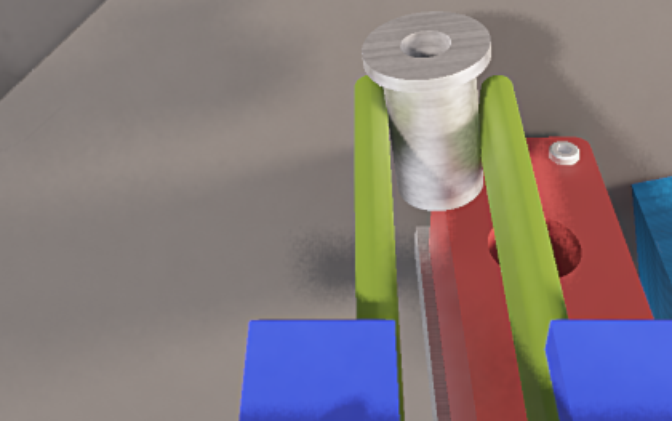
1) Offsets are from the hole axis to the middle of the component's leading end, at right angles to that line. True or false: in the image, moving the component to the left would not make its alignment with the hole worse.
False

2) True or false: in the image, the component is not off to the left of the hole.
False

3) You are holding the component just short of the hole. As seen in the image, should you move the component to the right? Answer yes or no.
Yes

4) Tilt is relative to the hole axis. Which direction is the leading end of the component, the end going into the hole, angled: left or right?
right

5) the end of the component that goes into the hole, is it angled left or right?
right
